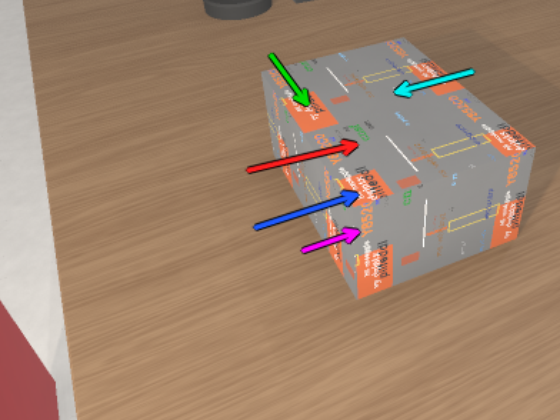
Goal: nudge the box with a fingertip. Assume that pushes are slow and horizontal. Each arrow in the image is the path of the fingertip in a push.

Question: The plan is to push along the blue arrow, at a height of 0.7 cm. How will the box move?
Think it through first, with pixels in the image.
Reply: The push goes from (256, 227) to (355, 195).
In the image, it goes mostly right.
The center of mass is at (383, 151). Projected to the push's height, it's at (383, 186).
The push's line passes through the center of mass.
Pushing right, through the center of mass, slides it with almost no turn.
Answer: It slides along with almost no turn.
